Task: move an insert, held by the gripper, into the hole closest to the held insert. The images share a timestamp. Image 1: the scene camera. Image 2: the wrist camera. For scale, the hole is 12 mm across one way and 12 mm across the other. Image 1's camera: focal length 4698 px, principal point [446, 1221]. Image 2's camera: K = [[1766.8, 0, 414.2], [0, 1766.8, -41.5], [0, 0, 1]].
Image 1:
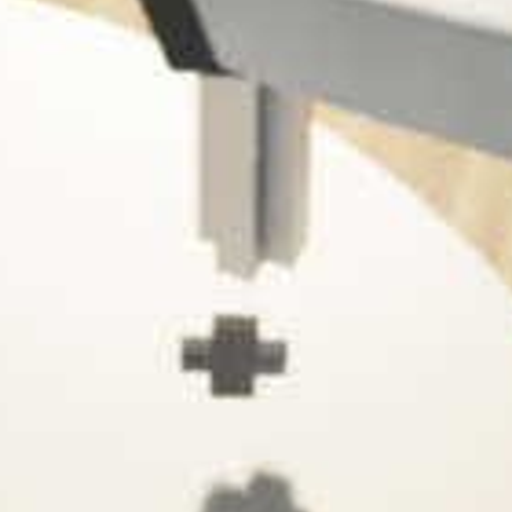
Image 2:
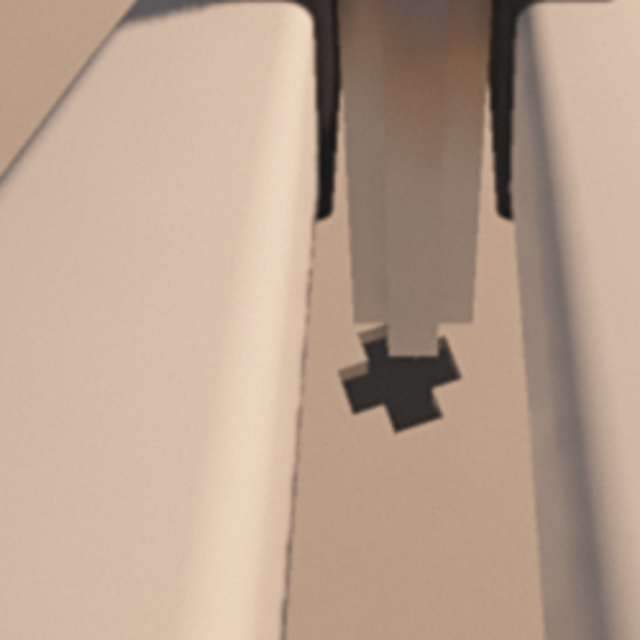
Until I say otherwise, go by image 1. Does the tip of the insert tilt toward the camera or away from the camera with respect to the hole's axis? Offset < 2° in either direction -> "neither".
neither

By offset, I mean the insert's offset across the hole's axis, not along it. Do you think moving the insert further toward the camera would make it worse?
No

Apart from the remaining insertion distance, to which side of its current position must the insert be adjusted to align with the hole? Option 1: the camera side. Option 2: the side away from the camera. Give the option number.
1

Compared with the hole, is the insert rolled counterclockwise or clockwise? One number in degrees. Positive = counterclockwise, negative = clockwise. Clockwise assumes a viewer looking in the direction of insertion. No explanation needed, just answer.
-20

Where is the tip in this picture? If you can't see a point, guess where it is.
[252, 242]

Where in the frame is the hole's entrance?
[233, 355]

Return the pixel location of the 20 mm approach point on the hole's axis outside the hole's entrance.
[234, 233]

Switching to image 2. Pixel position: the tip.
[413, 304]

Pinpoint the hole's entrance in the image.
[399, 374]

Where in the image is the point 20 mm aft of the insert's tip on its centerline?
[413, 191]

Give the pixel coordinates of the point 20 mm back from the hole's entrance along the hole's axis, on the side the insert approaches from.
[398, 278]

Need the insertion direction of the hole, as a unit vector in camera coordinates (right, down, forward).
[0.00, 0.64, 0.77]

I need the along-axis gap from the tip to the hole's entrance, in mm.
17.8 mm

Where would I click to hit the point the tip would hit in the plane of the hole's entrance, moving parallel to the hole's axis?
[413, 388]

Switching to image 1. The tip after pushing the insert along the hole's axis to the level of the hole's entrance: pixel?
[251, 350]

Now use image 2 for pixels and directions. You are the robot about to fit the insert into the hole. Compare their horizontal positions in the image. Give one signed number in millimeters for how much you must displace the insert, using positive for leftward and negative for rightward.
+1.4 mm
